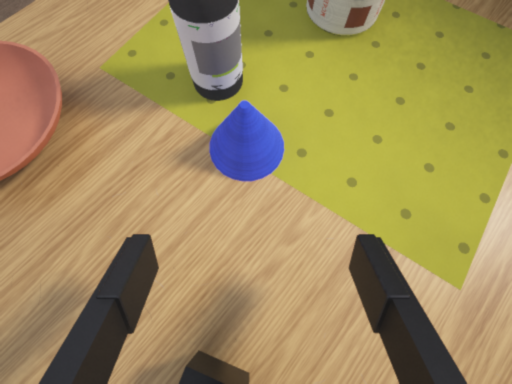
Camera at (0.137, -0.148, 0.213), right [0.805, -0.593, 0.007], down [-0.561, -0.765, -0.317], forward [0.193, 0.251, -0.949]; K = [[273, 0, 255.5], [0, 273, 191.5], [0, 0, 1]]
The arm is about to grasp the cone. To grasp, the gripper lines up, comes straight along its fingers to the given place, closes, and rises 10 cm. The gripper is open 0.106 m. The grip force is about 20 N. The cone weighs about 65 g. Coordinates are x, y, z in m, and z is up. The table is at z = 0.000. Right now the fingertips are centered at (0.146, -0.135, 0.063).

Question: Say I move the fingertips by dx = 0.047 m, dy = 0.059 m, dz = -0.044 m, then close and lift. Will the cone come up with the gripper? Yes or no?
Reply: No

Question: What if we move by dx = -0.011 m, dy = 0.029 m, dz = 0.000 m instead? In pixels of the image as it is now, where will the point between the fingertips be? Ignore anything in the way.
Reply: (207, 222)

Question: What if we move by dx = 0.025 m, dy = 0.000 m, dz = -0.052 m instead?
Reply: (281, 239)

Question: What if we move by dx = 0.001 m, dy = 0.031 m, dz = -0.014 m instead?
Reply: (225, 211)

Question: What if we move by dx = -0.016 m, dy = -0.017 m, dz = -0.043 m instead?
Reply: (249, 294)

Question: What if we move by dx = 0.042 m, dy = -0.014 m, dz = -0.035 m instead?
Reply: (316, 236)

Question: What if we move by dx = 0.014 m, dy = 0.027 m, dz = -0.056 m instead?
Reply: (247, 220)

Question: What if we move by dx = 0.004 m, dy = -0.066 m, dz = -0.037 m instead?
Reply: (322, 343)
